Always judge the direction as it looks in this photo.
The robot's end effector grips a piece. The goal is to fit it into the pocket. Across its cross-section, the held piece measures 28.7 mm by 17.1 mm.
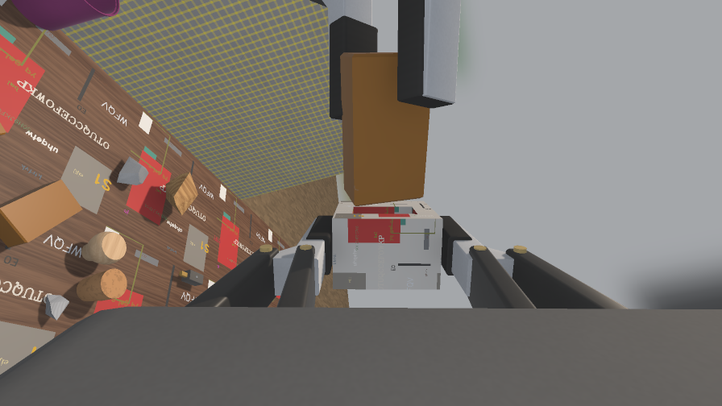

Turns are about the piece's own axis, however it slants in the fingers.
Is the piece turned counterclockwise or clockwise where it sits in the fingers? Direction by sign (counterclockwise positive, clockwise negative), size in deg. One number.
-26

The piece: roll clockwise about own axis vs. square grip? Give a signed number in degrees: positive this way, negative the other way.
26
